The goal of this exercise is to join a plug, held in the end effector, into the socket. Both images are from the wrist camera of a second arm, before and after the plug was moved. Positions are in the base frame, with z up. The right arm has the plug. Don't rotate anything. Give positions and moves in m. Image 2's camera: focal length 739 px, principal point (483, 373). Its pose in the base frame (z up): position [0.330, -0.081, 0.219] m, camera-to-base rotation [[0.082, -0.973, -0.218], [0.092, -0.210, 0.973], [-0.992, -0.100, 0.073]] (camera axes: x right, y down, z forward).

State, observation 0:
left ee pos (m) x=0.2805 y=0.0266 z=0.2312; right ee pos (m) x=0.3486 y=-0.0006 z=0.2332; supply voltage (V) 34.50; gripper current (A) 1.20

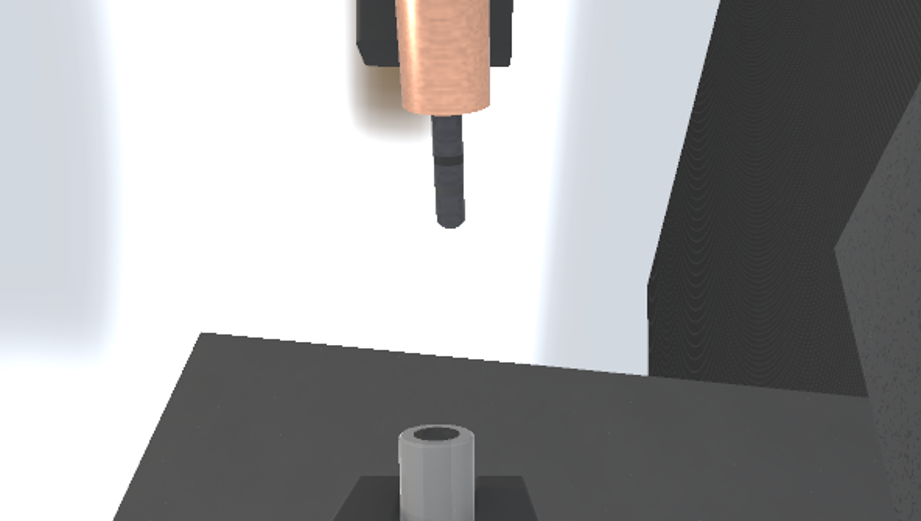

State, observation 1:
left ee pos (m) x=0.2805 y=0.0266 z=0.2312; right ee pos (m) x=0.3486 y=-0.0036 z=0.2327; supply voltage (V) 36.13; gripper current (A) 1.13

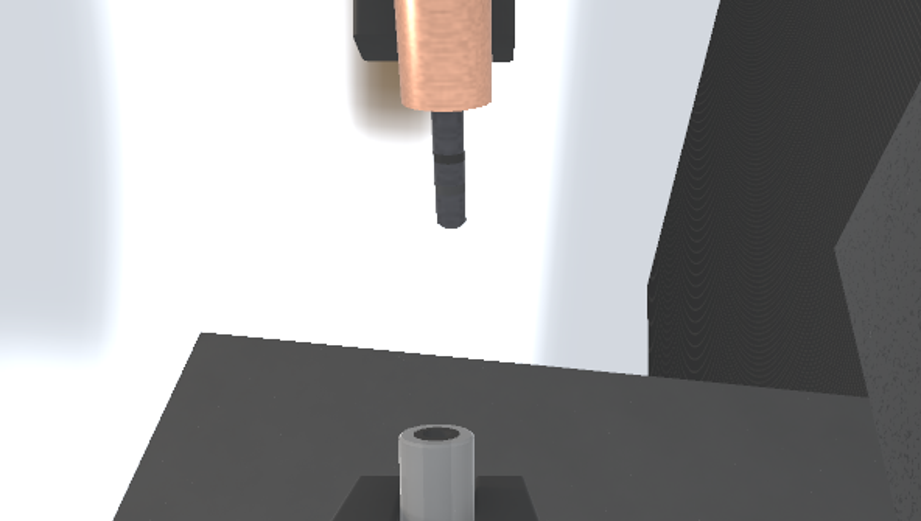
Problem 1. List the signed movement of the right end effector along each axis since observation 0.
x=0.0000 y=-0.0030 z=-0.0005

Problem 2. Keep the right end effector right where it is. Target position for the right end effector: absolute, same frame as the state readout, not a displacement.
x=0.3486 y=-0.0036 z=0.2327

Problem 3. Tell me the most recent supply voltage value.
36.13 V
